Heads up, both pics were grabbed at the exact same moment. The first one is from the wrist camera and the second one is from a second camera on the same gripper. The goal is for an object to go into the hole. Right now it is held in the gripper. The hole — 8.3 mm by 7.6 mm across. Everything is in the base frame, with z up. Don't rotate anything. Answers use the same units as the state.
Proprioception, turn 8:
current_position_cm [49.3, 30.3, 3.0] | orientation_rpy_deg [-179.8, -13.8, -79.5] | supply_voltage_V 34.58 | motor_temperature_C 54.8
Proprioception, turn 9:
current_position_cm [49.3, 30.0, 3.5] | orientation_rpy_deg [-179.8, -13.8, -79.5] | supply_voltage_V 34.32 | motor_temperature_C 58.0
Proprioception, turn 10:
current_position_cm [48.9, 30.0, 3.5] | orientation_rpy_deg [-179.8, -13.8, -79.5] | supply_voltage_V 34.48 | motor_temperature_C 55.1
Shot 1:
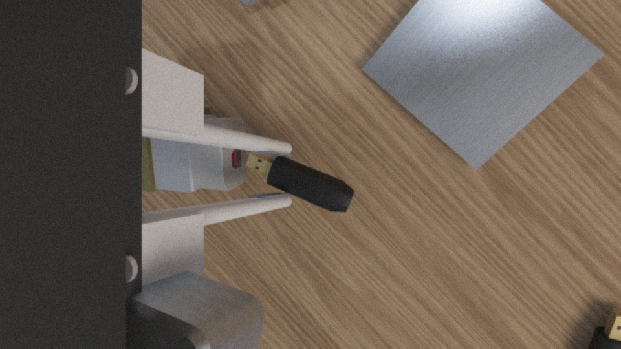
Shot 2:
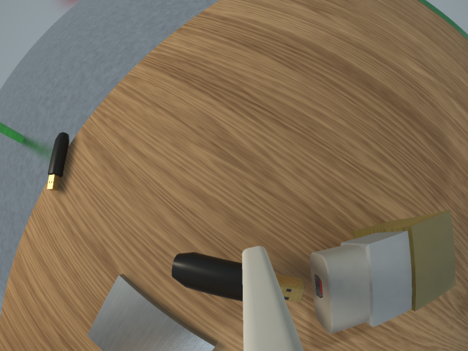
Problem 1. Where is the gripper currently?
[48.9, 30.0, 3.5]
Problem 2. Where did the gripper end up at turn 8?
[49.3, 30.3, 3.0]
